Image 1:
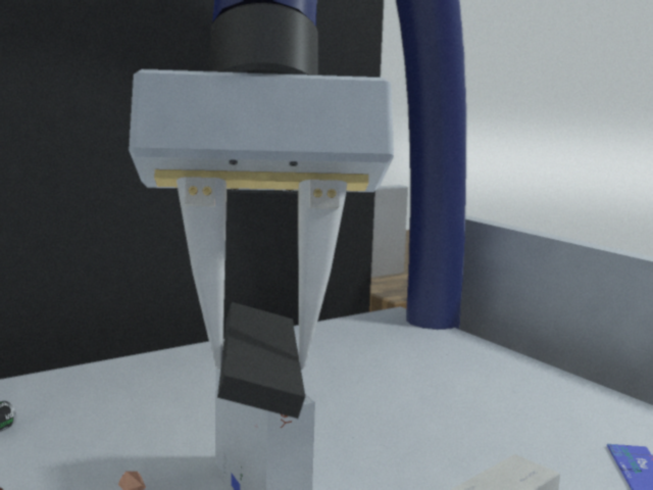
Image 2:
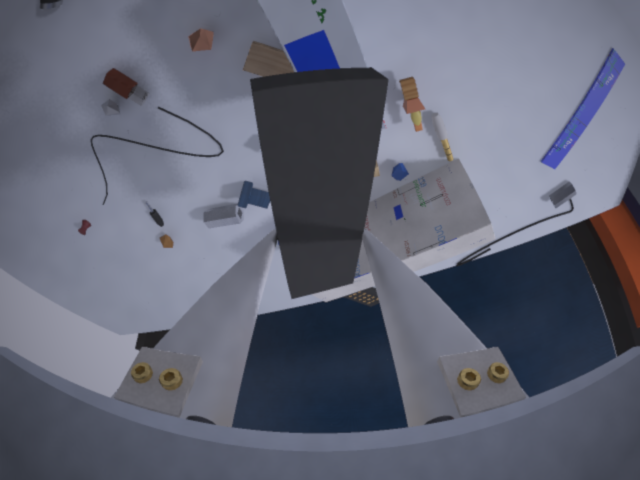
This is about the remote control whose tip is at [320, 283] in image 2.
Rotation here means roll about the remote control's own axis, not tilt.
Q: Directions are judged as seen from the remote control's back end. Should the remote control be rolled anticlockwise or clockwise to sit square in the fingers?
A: Clockwise

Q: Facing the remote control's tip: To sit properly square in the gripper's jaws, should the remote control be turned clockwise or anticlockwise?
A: Anticlockwise

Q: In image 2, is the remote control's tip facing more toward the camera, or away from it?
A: Away

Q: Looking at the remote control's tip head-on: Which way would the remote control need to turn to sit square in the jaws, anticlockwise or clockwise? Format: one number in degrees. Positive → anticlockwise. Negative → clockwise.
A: 16

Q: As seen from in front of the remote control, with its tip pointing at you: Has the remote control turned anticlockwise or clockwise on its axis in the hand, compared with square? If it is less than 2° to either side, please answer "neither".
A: Clockwise
